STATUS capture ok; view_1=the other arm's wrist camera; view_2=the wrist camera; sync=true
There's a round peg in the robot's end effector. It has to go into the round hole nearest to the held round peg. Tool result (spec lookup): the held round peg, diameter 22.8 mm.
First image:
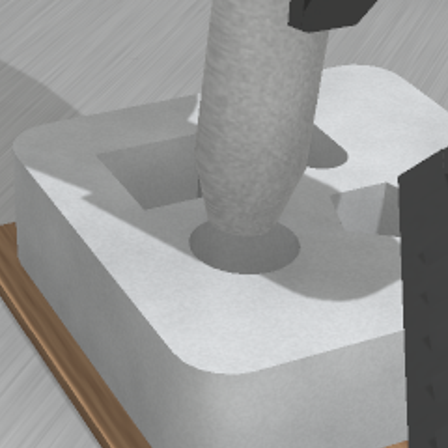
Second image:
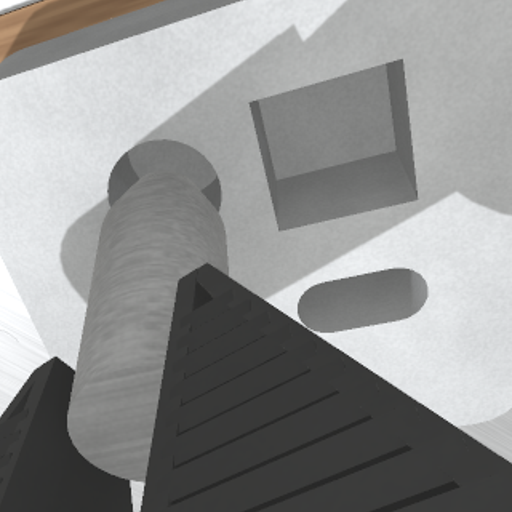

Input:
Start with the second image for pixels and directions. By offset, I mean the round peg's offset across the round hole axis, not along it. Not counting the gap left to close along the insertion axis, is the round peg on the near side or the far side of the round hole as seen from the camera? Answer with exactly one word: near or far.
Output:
near
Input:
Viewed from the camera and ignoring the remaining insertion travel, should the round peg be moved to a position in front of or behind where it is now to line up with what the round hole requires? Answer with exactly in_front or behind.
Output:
behind
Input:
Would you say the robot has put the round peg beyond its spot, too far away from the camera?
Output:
No
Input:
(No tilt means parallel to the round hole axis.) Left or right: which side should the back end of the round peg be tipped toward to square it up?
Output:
Left
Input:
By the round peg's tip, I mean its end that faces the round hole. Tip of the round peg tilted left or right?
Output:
Left
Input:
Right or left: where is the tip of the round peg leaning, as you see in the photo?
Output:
left
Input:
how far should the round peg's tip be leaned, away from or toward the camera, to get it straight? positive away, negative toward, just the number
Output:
+4°
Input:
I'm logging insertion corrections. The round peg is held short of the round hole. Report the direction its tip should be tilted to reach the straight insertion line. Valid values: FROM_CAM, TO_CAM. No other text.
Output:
FROM_CAM
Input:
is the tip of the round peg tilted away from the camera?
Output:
no
